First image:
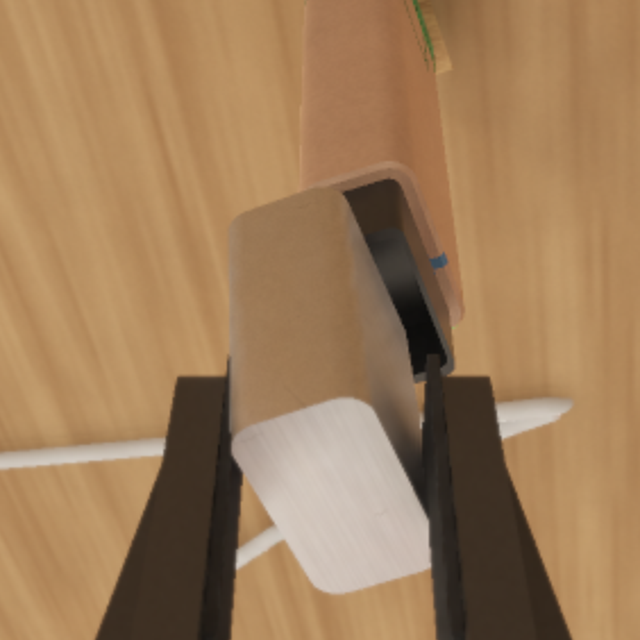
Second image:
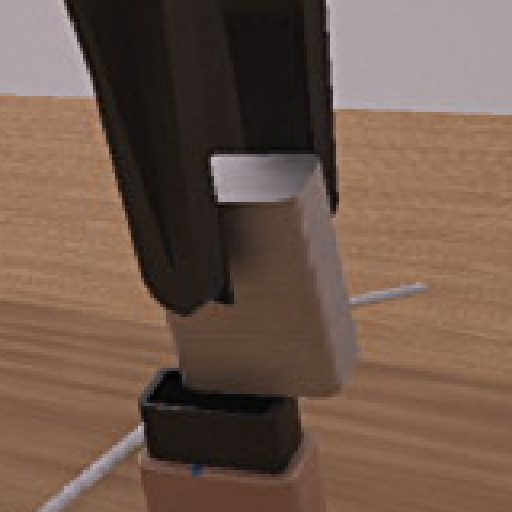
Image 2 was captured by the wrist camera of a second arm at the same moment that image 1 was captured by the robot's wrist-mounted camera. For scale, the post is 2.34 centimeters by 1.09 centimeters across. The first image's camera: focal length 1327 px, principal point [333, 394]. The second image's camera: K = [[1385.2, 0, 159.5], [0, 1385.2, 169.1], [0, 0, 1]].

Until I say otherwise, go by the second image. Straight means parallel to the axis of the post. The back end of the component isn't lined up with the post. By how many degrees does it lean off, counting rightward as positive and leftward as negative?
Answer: -3°

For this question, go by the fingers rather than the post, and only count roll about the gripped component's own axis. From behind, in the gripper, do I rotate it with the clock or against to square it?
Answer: with

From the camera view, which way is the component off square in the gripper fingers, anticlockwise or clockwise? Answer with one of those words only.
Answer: anticlockwise

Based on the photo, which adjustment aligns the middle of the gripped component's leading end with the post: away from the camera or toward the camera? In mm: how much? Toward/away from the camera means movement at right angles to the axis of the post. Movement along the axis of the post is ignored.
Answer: toward, 1.7 mm

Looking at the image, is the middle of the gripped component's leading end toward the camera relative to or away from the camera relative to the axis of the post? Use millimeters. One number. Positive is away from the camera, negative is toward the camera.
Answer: 1.7

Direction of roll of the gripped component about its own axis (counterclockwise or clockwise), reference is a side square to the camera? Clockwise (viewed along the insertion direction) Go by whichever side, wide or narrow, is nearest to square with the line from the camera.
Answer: clockwise

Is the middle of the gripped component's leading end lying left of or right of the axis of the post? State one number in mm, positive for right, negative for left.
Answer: 9.3

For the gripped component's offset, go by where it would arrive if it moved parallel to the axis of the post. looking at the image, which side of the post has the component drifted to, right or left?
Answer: right

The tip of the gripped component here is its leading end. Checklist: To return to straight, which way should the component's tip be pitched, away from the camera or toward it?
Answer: The tip should be pitched 2° toward the camera.

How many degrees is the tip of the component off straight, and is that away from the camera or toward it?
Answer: 2°, away from the camera
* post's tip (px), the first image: [387, 314]
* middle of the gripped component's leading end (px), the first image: [320, 286]
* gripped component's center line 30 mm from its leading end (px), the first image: [338, 473]
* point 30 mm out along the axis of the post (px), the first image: [397, 495]
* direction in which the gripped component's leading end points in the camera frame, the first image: [-0.07, -0.68, 0.73]
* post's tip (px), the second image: [215, 391]
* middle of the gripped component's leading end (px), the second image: [271, 368]
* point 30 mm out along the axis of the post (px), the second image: [182, 221]
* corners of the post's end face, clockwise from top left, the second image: [161, 366], [297, 378], [273, 419], [133, 404]
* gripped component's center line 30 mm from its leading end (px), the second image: [230, 201]
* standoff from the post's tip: 1.3 mm
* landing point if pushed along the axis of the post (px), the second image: [272, 375]
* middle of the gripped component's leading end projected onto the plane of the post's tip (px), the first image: [320, 279]
